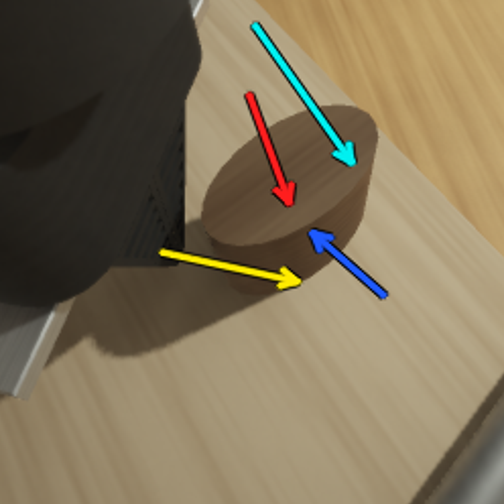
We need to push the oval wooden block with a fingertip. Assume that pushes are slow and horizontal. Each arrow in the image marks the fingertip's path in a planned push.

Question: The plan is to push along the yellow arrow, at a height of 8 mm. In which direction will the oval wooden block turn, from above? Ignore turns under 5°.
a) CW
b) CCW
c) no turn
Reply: b
